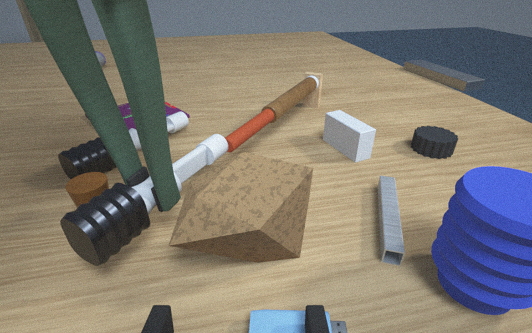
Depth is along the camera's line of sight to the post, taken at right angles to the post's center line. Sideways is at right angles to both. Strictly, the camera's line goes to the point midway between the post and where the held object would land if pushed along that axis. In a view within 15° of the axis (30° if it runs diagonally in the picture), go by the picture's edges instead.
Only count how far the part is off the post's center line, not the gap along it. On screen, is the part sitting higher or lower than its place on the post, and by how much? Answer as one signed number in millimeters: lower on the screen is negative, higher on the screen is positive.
+4.2 mm
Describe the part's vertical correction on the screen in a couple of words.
Move it down
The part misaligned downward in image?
No
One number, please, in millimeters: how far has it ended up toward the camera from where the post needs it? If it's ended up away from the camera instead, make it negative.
-4.8 mm
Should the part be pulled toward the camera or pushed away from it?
pulled
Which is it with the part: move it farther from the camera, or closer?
Move it closer to the camera, 4.8 mm.
